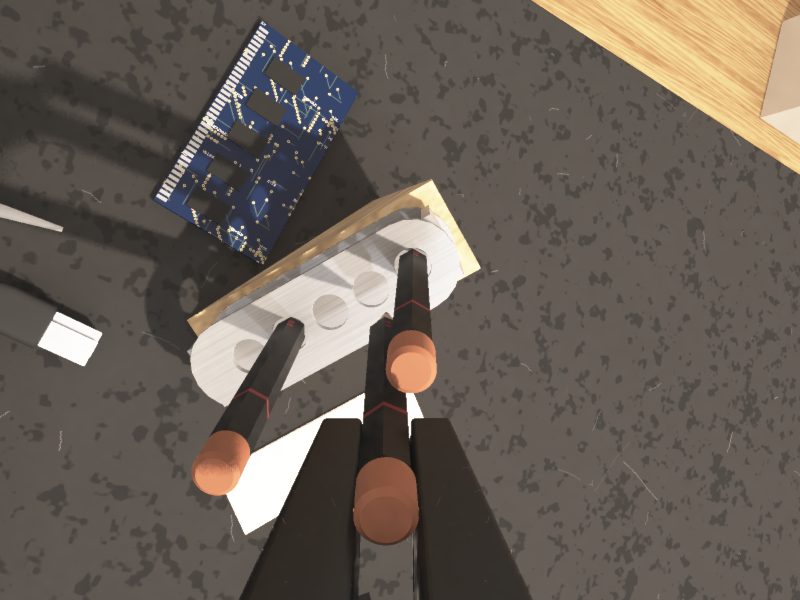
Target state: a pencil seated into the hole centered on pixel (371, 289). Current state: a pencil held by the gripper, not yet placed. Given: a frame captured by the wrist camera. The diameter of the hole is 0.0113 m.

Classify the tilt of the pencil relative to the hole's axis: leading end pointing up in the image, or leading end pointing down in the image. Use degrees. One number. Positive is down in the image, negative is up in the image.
1
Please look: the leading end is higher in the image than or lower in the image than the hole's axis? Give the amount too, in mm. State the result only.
4.4 mm lower
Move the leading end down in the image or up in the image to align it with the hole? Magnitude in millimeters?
4.4 mm up
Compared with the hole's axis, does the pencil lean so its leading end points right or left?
Left
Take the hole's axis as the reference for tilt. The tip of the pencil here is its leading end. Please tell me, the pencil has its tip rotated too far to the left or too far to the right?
Too far to the left.
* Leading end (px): (386, 313)
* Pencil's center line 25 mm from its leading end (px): (386, 338)
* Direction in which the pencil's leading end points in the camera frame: [-0.02, -0.25, 0.97]
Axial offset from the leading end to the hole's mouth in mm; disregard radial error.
Can't tell exactly from nearly end-on: roughly 0 to 20 mm. A look from the side would help.
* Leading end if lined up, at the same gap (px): (368, 298)
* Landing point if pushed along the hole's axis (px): (387, 303)
